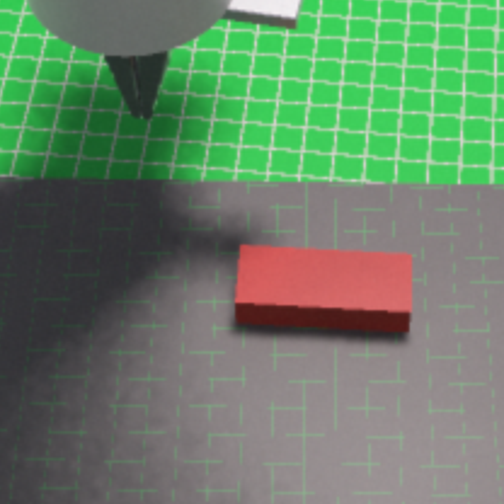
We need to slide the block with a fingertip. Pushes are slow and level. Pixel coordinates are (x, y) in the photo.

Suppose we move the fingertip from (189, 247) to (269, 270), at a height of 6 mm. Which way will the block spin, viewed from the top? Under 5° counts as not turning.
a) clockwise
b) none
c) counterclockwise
b
